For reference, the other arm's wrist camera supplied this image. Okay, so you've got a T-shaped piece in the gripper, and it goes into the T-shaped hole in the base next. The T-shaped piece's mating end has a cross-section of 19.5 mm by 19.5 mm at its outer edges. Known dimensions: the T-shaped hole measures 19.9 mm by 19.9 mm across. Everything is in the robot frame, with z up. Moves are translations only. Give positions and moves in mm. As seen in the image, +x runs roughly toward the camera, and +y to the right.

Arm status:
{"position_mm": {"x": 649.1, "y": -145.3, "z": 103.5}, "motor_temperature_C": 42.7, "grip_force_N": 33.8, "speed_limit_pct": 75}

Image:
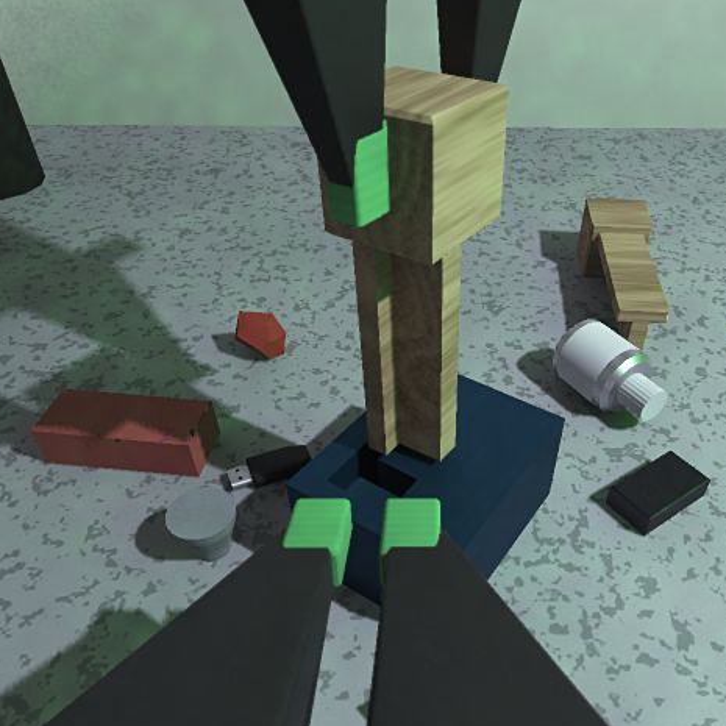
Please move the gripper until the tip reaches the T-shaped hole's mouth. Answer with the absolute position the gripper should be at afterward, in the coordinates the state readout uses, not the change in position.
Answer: {"x": 659.2, "y": -155.9, "z": 101.6}
